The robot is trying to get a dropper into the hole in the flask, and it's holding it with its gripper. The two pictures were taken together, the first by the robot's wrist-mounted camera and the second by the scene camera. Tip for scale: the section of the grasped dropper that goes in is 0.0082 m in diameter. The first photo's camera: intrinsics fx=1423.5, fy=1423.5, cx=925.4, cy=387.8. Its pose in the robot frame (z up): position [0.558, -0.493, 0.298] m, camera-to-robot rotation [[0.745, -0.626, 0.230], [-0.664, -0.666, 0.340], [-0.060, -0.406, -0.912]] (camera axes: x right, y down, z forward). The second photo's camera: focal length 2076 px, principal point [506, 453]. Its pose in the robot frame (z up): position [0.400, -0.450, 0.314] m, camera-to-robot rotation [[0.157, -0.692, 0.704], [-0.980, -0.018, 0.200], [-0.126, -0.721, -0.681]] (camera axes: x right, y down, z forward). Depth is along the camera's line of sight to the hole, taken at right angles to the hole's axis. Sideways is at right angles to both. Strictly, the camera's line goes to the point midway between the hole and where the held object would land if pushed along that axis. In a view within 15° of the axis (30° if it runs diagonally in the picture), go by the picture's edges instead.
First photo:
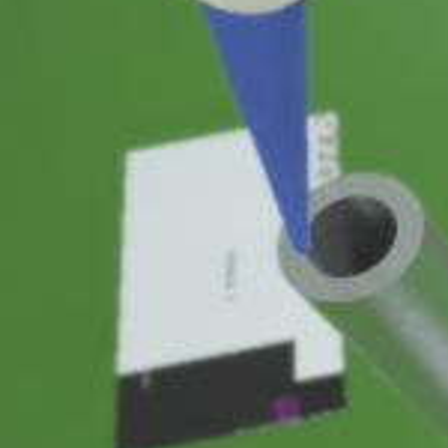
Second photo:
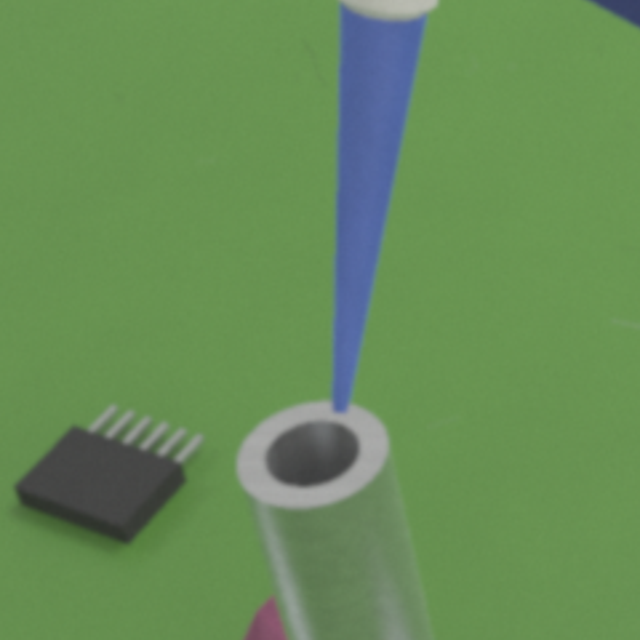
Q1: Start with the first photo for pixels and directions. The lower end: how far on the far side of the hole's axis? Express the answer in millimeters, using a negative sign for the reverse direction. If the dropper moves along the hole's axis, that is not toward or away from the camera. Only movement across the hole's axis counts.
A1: -6.0
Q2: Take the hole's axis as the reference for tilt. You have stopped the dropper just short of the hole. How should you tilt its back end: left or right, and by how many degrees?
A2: Left, 15.2°
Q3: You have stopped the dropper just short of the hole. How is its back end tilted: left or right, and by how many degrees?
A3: Right, 15.2°
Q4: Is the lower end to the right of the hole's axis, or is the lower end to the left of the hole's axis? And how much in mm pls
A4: 4.6 mm left
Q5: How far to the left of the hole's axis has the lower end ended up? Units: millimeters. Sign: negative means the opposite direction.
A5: 4.6
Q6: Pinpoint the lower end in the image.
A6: [301, 247]
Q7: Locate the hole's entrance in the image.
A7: [350, 236]
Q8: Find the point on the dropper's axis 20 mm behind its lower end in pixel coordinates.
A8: [280, 139]
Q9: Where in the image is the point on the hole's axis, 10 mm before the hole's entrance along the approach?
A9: [309, 188]
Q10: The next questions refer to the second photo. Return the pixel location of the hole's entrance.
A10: [312, 453]
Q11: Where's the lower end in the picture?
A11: [339, 410]
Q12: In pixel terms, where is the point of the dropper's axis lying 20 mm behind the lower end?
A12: [359, 234]
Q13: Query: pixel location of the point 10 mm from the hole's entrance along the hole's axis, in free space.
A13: [294, 385]
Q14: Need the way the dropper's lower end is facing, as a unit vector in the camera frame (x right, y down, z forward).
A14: [-0.13, 0.86, 0.49]
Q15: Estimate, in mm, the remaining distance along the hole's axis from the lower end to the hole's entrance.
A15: 10.6 mm
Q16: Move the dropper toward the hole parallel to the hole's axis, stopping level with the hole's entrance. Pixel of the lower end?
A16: [357, 483]
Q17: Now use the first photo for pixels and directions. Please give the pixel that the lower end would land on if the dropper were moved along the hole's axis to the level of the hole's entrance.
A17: [345, 294]
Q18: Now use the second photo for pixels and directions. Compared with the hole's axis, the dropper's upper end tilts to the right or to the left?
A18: right
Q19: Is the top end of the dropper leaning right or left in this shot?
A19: Right.
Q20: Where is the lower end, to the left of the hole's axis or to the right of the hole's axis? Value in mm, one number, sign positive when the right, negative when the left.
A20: 3.9
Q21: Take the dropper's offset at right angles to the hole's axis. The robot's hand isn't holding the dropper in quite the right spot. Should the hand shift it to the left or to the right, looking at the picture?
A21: It should shift it to the left.
